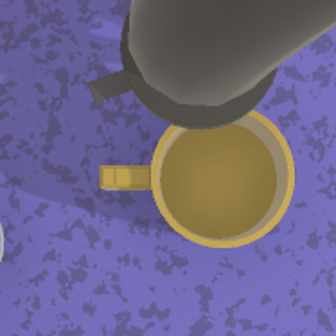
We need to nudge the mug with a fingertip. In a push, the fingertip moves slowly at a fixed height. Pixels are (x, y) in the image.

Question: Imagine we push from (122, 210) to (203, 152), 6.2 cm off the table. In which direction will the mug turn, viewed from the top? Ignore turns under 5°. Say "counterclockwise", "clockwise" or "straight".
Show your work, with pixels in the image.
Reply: In the image, it goes mostly right.
The center of mass is at (209, 177).
The push's line passes above the center of mass.
Pushing right, above the center of mass, turns it clockwise.
Answer: clockwise
